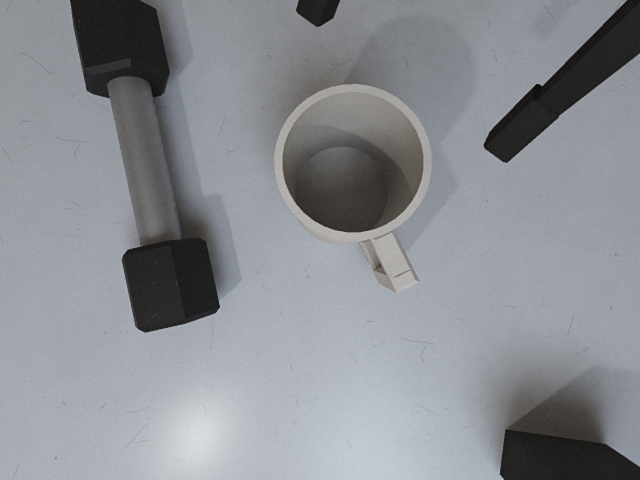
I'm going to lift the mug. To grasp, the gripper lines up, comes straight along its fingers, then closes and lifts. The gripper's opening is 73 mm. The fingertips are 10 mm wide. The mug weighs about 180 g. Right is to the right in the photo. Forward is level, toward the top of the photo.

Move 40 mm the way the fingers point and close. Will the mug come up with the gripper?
Yes.
